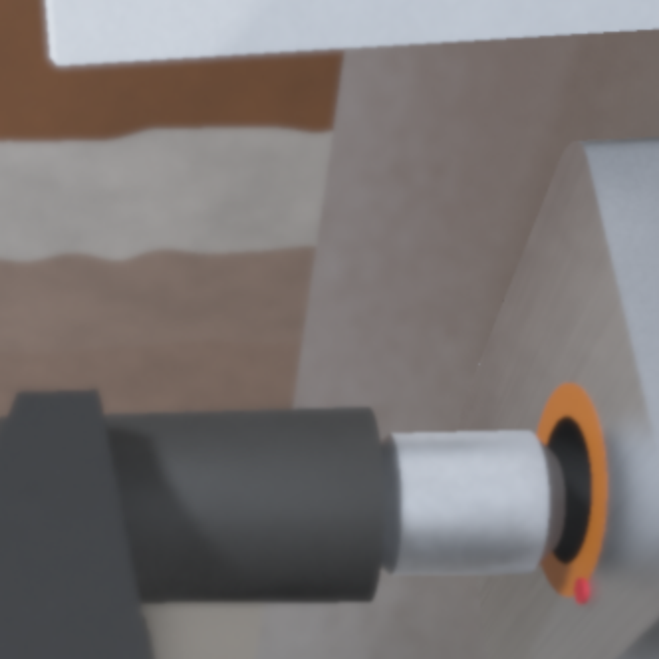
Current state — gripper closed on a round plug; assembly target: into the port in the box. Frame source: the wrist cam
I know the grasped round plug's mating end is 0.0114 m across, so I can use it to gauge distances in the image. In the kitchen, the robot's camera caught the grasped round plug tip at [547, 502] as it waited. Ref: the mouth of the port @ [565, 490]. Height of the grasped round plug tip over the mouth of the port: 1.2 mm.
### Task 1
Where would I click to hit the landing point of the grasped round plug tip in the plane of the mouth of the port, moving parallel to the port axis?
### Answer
[563, 501]

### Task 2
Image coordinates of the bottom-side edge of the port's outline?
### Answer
[565, 564]

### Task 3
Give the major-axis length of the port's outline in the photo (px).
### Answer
148

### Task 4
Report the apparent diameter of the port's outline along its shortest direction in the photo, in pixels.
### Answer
52

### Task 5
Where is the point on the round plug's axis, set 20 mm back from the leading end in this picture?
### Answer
[292, 506]

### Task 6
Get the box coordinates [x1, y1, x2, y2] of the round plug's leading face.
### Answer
[532, 452, 565, 552]

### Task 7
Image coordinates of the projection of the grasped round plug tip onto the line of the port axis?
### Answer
[549, 490]
